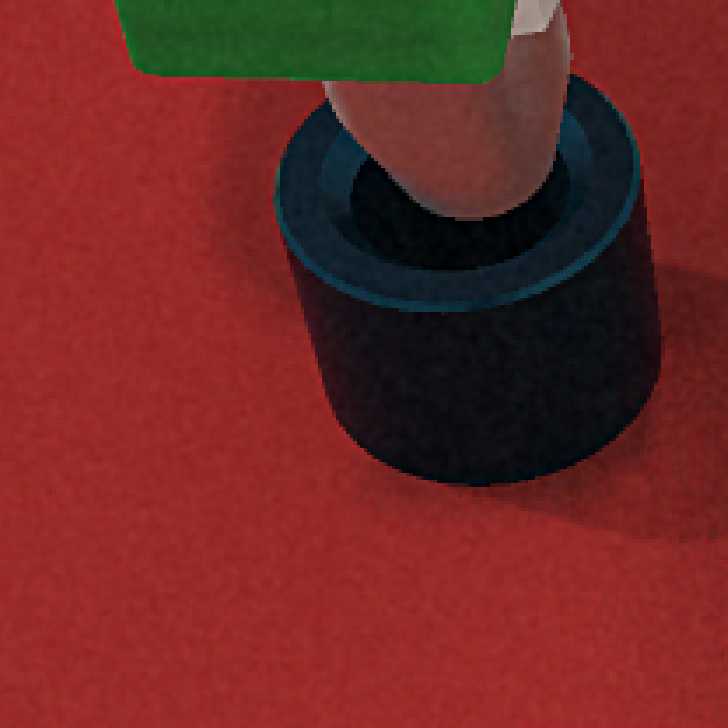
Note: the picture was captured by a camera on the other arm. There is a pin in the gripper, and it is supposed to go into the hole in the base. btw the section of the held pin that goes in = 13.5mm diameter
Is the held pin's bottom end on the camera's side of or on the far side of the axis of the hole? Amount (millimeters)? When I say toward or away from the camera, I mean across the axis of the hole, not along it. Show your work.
Tip at (475, 149), hole at (456, 172)
Gap along the axis ≈ 9.6 mm
Pushed straight in, it lands at (498, 269)
Its miss has a component of 103.2 px towards the camera
Scale that way ≈ 11.77 px/mm
Offset = 103.2 / 11.77 = 8.8 mm
So: 8.8 mm to the camera's side

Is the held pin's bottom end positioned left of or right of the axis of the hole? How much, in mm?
1.3 mm right

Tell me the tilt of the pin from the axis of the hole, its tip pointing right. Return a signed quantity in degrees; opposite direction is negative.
4

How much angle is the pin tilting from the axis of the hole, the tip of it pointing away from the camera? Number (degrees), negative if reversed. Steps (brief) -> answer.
If it were straight, the pin would be seen about 47° from end-on
It's seen about 37° from end-on
Its back end leans 47 - 37 = 10° towards the camera, so its tip points away from the camera
So: 10
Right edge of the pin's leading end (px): (554, 133)
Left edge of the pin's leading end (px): (395, 166)
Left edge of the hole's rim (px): (346, 190)
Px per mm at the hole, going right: 16.3
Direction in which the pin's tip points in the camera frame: [0.03, 0.36, 0.93]
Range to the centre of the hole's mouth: 17.5 cm
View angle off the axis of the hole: 47°
